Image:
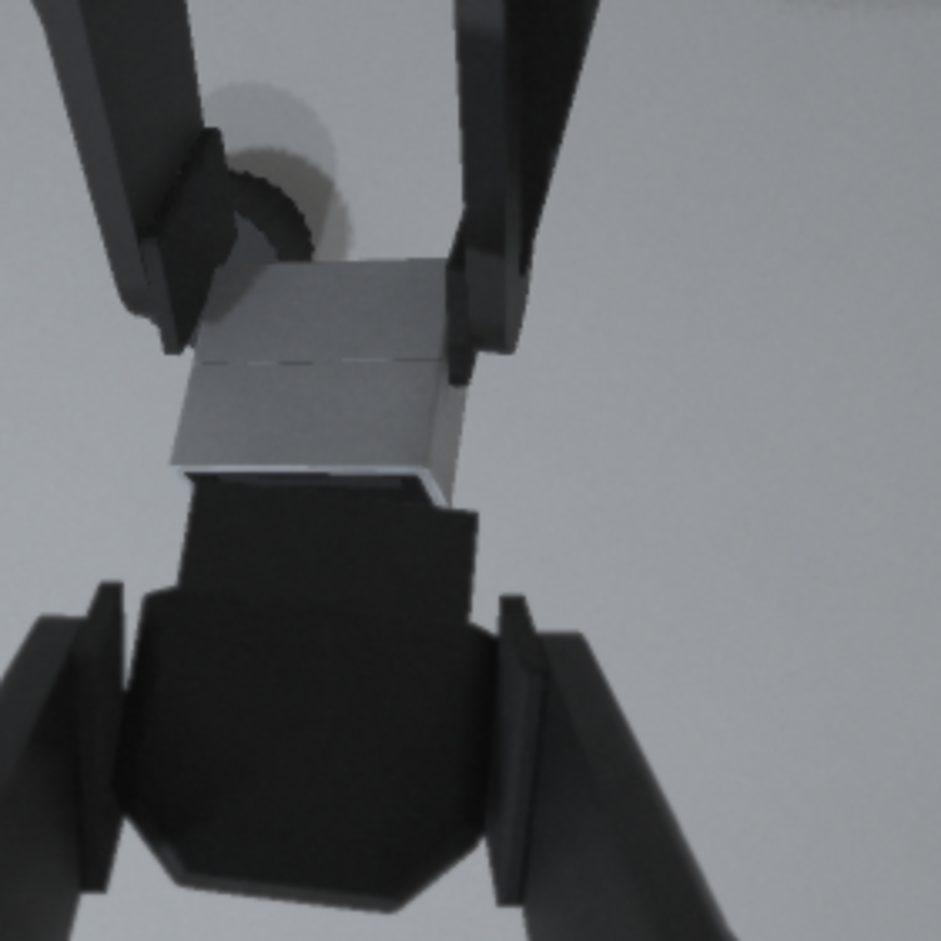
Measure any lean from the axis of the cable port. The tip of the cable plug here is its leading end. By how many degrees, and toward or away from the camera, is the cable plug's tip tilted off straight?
3 degrees, away from the camera.

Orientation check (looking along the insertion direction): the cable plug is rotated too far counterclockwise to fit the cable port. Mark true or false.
False

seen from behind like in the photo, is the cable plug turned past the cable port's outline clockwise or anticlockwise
clockwise

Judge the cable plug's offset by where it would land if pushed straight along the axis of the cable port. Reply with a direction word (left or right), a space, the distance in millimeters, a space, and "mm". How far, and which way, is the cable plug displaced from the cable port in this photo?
right 2.8 mm

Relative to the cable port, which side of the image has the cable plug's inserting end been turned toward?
Left

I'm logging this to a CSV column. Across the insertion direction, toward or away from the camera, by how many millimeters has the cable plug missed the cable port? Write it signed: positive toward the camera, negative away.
18.6

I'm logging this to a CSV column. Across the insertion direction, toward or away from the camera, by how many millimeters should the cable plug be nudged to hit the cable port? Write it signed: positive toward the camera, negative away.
-18.6

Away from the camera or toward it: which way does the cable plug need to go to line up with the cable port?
away
